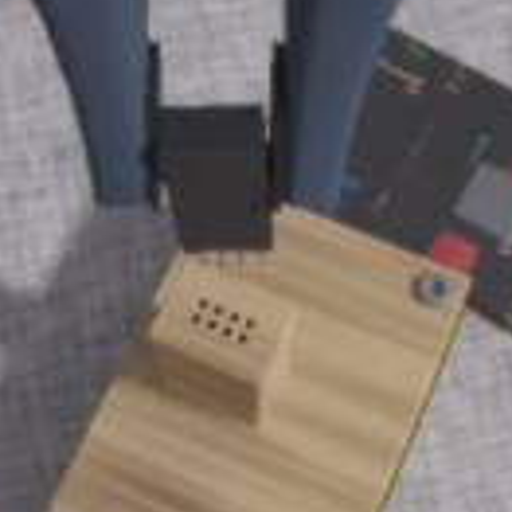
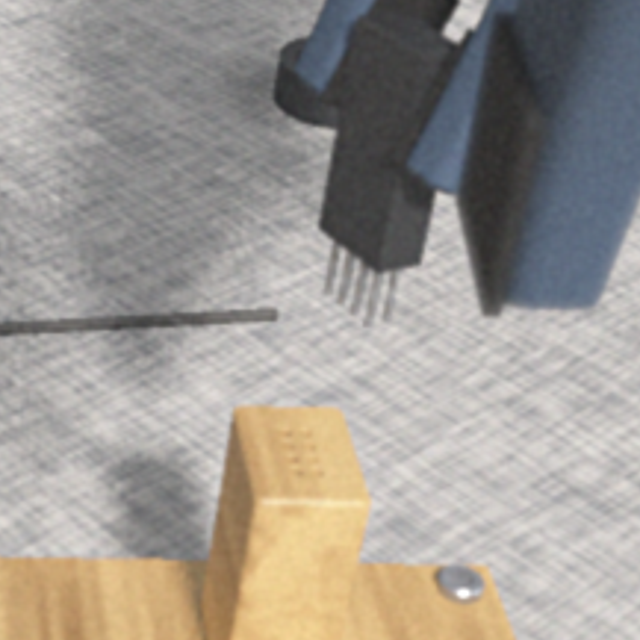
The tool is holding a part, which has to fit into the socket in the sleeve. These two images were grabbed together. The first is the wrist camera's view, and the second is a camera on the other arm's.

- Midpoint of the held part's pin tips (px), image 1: (232, 254)
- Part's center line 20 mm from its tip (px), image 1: (220, 186)
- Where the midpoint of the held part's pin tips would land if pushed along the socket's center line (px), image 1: (235, 304)
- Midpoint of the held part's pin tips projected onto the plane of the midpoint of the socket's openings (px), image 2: (326, 455)
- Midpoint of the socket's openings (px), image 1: (222, 320)

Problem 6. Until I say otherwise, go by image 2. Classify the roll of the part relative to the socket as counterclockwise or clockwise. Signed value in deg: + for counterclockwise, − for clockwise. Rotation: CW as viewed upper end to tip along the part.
24.4

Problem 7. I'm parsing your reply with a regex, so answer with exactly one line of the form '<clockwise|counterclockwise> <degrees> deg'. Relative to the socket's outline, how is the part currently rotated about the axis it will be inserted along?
counterclockwise 24.4 deg
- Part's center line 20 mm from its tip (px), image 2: (388, 148)
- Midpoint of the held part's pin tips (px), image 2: (356, 307)
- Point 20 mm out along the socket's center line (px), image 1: (218, 276)
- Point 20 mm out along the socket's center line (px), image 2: (326, 314)
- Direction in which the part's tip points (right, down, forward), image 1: [0.11, 0.43, 0.90]

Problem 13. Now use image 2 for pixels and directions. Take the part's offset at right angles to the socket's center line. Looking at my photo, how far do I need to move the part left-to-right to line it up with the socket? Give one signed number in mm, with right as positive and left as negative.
-3.1 mm

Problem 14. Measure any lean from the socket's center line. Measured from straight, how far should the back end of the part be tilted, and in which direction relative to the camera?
3.9°, toward the camera

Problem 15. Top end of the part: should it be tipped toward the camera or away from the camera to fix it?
toward
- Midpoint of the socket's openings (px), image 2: (300, 451)
